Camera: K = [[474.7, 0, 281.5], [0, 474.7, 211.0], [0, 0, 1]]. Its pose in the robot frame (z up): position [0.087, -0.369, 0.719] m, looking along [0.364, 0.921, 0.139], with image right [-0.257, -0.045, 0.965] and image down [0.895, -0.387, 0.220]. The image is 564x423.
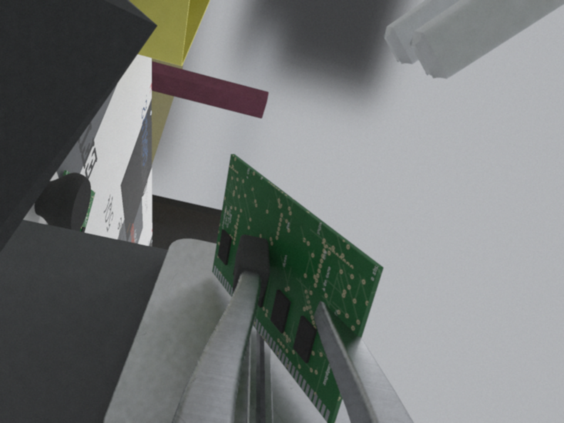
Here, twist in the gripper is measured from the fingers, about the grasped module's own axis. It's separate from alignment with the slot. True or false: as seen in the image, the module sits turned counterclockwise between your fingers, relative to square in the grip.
True
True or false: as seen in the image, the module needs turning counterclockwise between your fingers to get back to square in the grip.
False
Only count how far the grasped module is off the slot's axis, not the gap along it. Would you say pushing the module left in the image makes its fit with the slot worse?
No
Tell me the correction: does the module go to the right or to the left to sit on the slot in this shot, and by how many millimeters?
To the left, 1 millimeter
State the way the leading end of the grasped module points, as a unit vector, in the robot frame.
[1.00, 0.00, 0.07]
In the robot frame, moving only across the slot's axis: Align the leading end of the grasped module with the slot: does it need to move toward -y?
no
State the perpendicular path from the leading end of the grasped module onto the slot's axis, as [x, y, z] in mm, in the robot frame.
[0.0, 3.7, 0.0]
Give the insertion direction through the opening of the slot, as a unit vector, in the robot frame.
[1.00, 0.00, 0.00]
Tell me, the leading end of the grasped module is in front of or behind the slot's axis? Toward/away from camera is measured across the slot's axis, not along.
in front
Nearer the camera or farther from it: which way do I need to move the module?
Farther from it.
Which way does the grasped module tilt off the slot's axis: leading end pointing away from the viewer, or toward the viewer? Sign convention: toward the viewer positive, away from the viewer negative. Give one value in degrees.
-1
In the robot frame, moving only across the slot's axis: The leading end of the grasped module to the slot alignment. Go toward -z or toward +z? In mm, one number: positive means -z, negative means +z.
0
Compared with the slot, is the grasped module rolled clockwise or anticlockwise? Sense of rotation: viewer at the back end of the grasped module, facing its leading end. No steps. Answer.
anticlockwise
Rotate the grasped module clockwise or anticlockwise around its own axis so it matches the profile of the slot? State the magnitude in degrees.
28 degrees clockwise
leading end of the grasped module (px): x=261, y=334
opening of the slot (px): x=260, y=330
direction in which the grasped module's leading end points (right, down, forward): [-0.19, 0.91, 0.37]
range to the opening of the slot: 17.0 cm
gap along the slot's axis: 1 mm
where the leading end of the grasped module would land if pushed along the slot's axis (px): x=260, y=337
